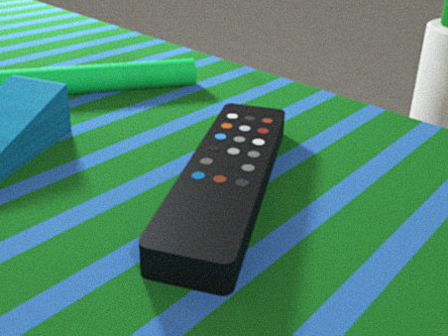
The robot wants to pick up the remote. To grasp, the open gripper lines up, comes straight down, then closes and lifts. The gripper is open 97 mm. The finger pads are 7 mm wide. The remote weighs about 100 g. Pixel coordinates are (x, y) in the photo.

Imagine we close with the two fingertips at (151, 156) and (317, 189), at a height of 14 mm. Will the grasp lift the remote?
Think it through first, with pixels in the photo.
Way in: clear.
The fingers overlap it by 4 mm from their tips.
Width at the pads: 43 mm
Once gripped, the pads press on it head-on.
Weight: about 100 g
Center of mass: (228, 174), 5 mm horizontally from the middle of where it's gripped
The pads can hold that.
Answer: Yes
